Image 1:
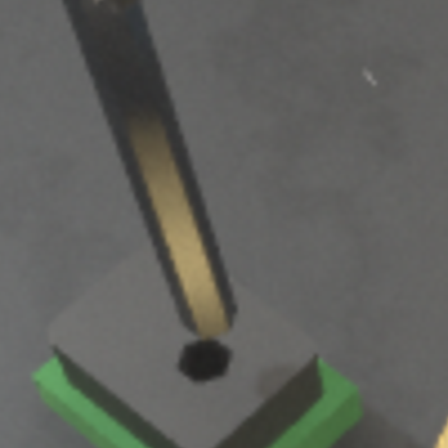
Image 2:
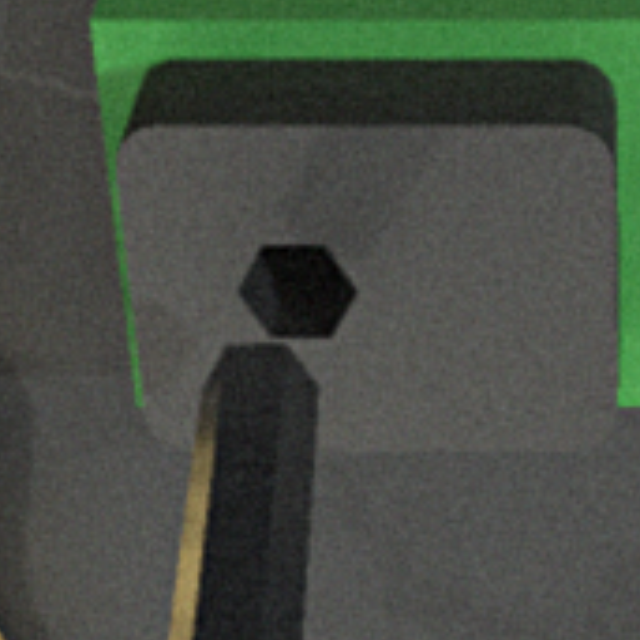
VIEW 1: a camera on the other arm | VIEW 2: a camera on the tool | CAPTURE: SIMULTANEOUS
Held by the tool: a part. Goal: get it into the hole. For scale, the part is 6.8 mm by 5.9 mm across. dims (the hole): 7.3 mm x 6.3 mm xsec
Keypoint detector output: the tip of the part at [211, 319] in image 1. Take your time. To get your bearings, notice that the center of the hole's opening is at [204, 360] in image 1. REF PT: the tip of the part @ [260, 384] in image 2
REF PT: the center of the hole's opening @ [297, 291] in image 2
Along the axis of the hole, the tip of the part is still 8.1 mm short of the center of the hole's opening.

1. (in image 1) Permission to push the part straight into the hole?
Not yet. Tilt the part's tail end 3° toward the viewer, pivoting on its tip. Shift the part 2.1 mm to the left. Then slide it straight in.
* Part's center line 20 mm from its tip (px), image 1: [171, 205]
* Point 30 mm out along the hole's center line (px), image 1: [155, 201]
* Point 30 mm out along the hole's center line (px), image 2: [239, 573]
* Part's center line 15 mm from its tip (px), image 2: [246, 526]
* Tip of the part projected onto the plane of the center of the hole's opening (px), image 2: [275, 316]
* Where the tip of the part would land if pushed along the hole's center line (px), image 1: [222, 358]
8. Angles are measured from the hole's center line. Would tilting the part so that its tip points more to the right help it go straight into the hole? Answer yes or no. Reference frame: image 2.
yes
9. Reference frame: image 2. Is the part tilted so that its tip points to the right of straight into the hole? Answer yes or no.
no
